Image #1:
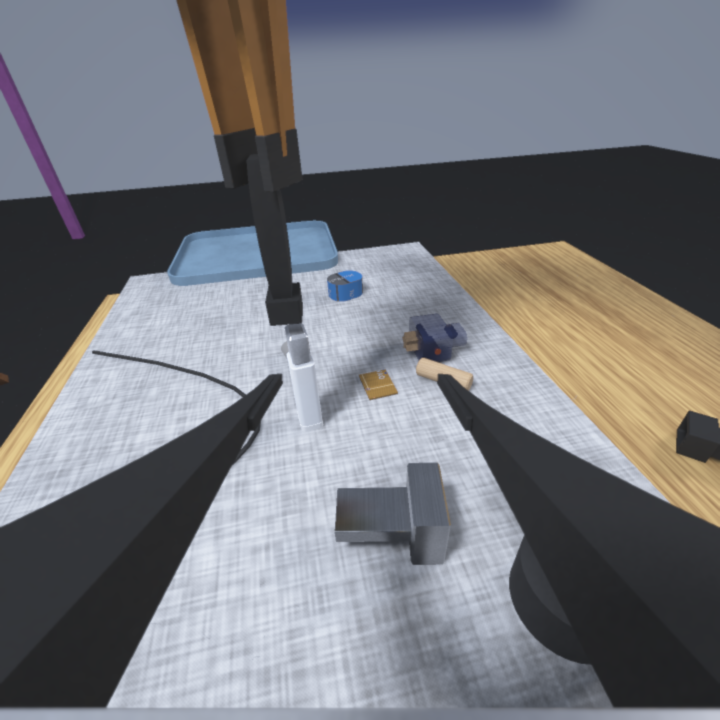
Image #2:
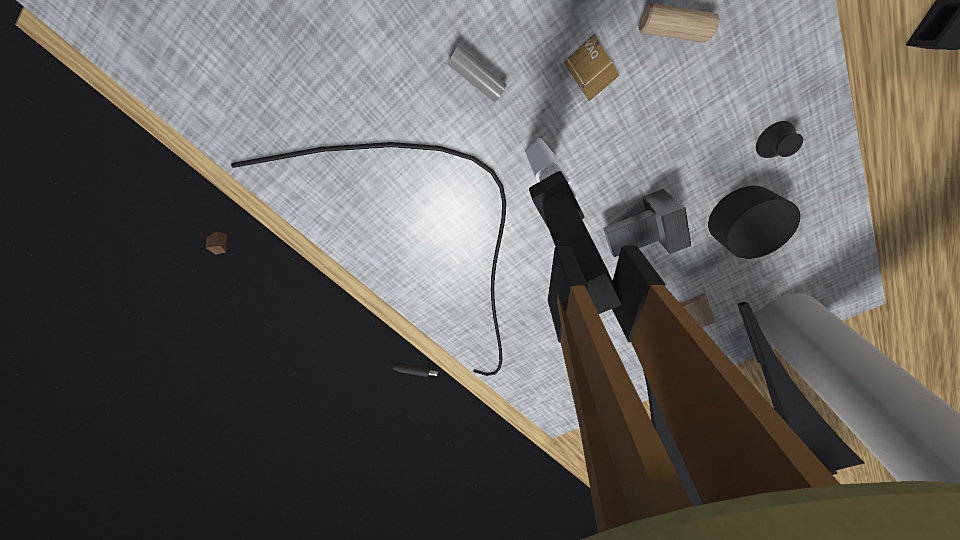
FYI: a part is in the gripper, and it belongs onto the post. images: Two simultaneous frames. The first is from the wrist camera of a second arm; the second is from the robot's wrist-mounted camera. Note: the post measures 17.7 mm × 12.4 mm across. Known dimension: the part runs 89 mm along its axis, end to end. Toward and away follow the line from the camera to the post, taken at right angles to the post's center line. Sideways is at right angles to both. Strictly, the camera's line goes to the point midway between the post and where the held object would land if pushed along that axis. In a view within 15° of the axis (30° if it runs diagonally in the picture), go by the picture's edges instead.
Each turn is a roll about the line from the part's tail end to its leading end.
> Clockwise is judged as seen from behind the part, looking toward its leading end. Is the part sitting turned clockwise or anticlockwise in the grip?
Anticlockwise
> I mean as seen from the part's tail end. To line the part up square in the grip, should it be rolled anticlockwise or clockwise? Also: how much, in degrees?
32° clockwise
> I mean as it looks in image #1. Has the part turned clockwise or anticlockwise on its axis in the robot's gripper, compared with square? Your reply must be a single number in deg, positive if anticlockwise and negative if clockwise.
32
